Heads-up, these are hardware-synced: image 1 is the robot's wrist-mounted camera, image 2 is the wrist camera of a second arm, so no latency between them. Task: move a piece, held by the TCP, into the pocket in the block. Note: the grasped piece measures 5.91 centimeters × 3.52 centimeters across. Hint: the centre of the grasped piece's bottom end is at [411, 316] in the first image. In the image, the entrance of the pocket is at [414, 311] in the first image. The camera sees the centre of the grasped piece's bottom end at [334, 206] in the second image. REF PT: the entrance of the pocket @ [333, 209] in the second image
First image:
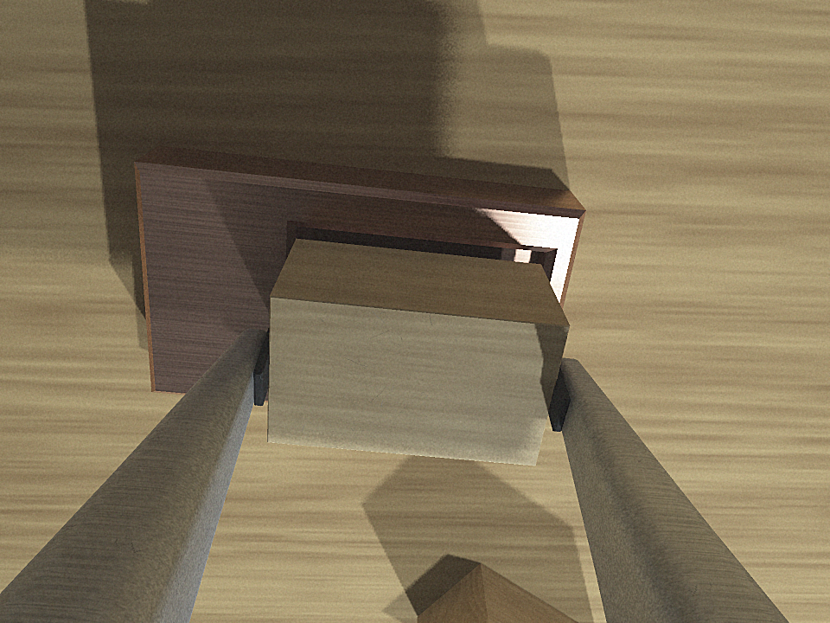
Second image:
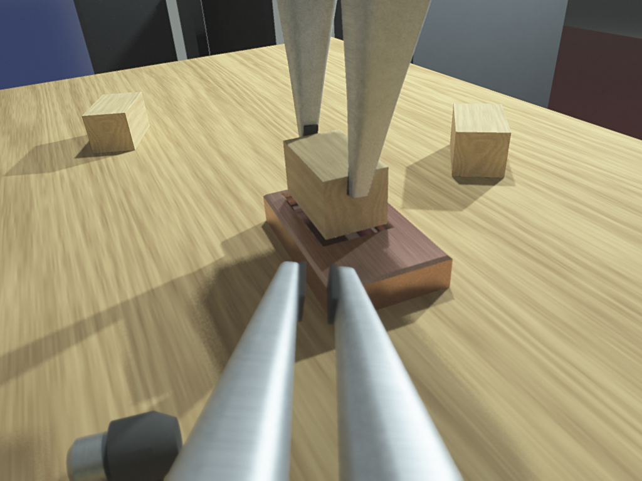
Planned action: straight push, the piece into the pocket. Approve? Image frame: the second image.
Yes. It's lined up and straight, so slide it straight in.
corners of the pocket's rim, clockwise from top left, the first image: [295, 229], [548, 255], [519, 384], [290, 364]
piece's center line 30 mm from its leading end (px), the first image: [411, 379]
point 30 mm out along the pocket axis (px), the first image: [415, 374]
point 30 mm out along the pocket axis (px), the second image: [331, 160]
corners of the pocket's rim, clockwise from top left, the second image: [284, 194], [341, 181], [389, 226], [323, 244]
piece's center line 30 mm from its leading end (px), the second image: [332, 157]
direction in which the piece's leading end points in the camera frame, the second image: [0.05, 0.84, 0.54]
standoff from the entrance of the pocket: 2.0 mm
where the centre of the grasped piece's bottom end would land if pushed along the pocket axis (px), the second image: [334, 209]
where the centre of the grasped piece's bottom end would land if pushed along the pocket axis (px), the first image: [411, 312]

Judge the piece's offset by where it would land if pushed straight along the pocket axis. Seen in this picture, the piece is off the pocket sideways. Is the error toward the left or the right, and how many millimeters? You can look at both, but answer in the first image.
Toward the left, 0.7 mm

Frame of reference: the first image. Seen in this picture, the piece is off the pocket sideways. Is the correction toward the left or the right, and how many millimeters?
Toward the right, 0.7 mm
